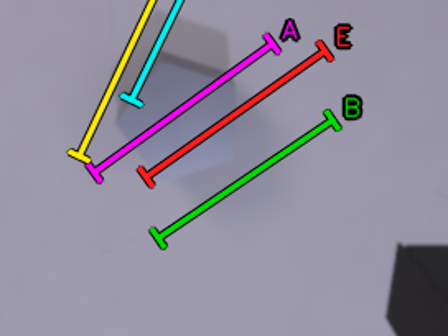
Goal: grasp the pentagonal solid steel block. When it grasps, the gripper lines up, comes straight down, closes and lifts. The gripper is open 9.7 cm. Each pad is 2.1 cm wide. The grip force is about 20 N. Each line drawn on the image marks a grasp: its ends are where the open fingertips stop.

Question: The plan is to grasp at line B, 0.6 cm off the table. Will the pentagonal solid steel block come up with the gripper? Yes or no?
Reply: No
